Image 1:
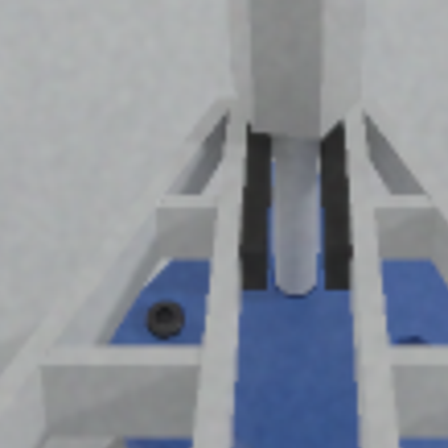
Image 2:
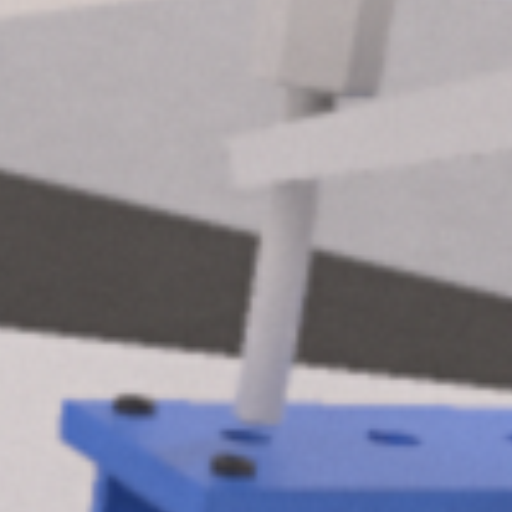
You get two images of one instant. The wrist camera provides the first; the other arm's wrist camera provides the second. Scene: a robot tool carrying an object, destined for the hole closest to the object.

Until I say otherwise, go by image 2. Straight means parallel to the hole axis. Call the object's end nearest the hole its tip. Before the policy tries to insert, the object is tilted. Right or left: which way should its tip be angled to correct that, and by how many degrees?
Right, 2 degrees

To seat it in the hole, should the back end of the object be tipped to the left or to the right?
left

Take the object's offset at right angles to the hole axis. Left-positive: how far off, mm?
-1 mm

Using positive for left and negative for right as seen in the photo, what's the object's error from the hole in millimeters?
-1 mm

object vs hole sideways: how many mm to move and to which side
1 mm, left
